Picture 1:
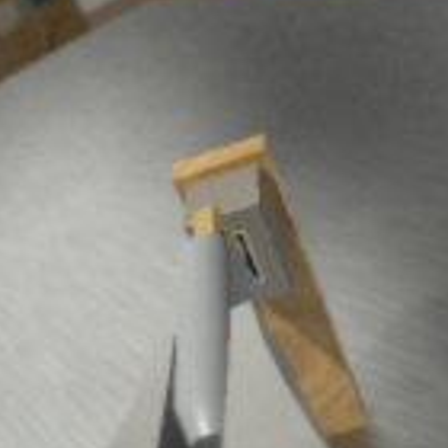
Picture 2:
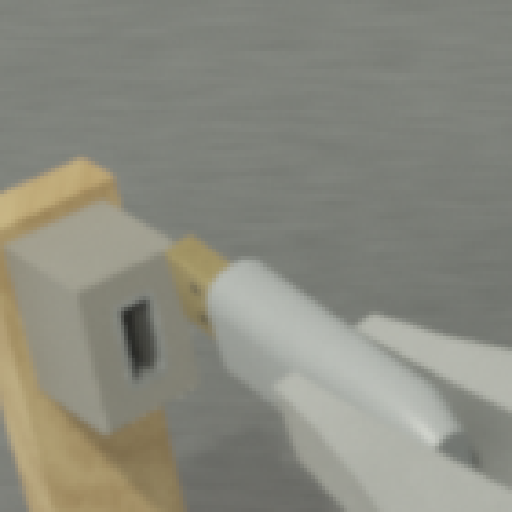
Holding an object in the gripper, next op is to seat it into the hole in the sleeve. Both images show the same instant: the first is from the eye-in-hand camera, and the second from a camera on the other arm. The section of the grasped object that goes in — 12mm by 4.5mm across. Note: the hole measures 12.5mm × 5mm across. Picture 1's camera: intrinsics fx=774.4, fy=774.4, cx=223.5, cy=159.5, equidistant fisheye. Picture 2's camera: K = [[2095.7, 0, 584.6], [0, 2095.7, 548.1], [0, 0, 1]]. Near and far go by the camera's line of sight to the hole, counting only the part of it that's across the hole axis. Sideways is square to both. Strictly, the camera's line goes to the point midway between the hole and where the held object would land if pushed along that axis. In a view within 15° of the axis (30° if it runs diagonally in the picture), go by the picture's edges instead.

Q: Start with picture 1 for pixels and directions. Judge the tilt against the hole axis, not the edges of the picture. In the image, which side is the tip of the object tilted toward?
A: Left
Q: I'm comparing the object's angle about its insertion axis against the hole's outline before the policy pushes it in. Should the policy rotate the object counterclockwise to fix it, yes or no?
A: No.
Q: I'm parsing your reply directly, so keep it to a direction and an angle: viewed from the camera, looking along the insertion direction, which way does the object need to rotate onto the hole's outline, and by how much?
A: clockwise 9°
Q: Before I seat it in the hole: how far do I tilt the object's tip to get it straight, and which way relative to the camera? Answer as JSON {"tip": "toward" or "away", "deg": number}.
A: {"tip": "away", "deg": 6}
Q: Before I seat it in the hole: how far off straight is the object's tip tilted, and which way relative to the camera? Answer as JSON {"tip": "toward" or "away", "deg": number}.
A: {"tip": "toward", "deg": 6}
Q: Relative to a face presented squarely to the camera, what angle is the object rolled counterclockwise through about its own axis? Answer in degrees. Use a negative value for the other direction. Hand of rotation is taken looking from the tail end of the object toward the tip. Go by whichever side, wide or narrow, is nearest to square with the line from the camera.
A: 28
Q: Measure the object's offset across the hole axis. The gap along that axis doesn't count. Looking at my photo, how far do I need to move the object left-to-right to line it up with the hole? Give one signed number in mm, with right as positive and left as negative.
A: +4.3 mm
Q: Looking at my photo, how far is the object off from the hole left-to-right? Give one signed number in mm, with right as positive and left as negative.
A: -4.3 mm
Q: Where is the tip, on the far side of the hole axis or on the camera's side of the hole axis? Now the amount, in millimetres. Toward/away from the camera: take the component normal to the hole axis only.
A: camera's side, 15.3 mm
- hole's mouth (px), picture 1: [240, 260]
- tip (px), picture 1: [219, 230]
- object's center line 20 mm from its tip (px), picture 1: [221, 301]
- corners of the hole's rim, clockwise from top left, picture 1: [219, 240], [241, 233], [261, 279], [239, 286]
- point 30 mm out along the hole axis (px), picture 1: [241, 350]
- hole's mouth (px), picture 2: [141, 340]
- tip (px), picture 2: [187, 275]
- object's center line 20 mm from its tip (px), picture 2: [280, 344]
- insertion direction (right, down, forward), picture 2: [-0.70, -0.43, 0.57]
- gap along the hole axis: 13.5 mm
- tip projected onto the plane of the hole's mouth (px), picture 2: [128, 240]
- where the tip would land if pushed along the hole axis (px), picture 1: [220, 197]
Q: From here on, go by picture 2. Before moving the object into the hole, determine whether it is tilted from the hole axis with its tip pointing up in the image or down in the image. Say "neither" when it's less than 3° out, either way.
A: up
